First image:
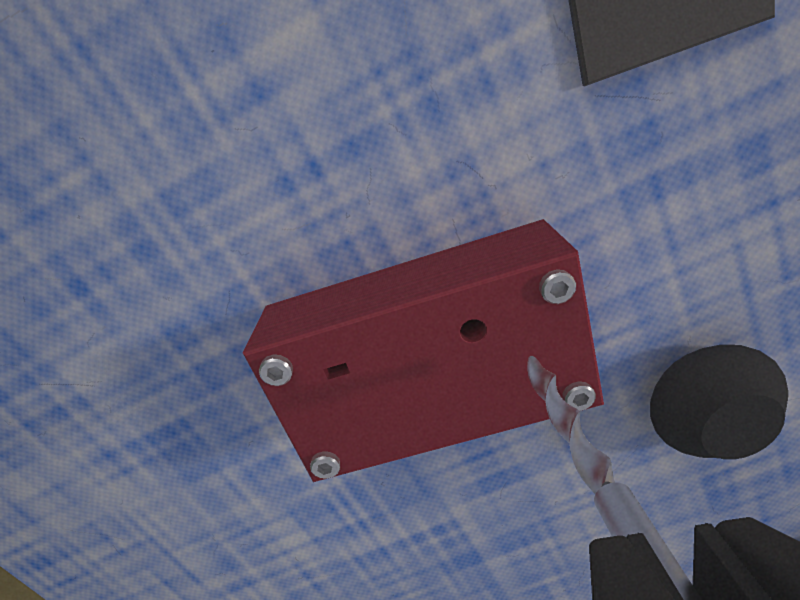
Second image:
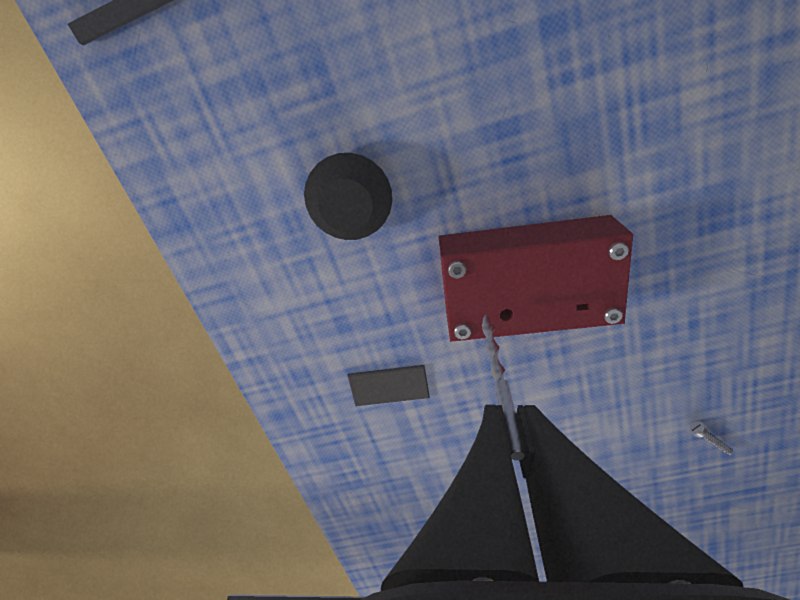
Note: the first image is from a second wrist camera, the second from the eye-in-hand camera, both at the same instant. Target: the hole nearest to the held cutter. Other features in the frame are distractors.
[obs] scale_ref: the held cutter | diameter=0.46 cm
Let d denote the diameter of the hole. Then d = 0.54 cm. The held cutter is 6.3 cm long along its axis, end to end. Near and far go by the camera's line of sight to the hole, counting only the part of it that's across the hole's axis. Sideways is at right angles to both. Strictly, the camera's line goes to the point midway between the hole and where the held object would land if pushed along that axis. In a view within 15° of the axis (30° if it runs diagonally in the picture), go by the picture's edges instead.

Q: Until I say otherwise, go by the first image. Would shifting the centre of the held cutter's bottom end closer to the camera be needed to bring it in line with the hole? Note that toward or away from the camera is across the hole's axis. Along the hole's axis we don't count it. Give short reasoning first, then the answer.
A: The first image: leading end at [535, 365], hole at [473, 331]
The second image: leading end at [486, 319], hole at [506, 315]
Let g be the gap along the axis, d the offset away from the first image's camera, and s the offset to the right in the first image
s ≈ 8.4 mm
In the first image it looks 9.8 mm out along the axis: 0.51 g + 0.86 d - 0.07 s = 9.8
In the second image it looks -0.9 mm out along the axis: 0.53 g - 0.84 d - 0.11 s = -0.9
Solving: g = 9.9 mm, d = 6.2 mm
Answer: yes

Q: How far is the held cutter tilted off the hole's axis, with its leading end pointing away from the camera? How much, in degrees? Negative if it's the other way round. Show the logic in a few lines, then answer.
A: Leading end at [535, 365]
30 mm back along its center line: [597, 470]
If it were straight, that would be at [598, 489]
The difference has a component of 16.5 px closer to the camera
At about 5.37 px/mm, that's 16.5 / 5.37 = 3.1 mm
Its back end leans asin(3.1 / 30) = 6° that way, so its leading end points farther from the camera
Answer: 6
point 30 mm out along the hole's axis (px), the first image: [506, 428]
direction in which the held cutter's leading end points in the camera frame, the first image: [-0.01, -0.33, 0.94]
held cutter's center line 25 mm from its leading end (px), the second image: [496, 363]
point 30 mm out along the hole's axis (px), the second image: [522, 358]
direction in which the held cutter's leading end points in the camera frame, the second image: [0.01, -0.56, 0.83]
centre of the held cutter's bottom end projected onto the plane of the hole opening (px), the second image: [483, 306]
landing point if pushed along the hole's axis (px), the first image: [521, 339]
